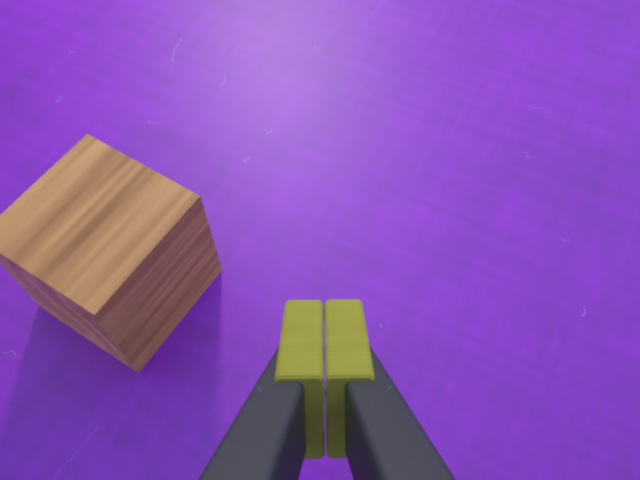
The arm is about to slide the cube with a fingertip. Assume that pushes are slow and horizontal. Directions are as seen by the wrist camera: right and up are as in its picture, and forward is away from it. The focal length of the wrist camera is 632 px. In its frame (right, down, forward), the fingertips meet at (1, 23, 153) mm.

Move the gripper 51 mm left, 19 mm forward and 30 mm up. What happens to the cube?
It slides, and turns counterclockwise by about 30° (seen from above).

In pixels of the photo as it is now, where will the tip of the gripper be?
(136, 214)

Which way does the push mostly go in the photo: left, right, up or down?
left
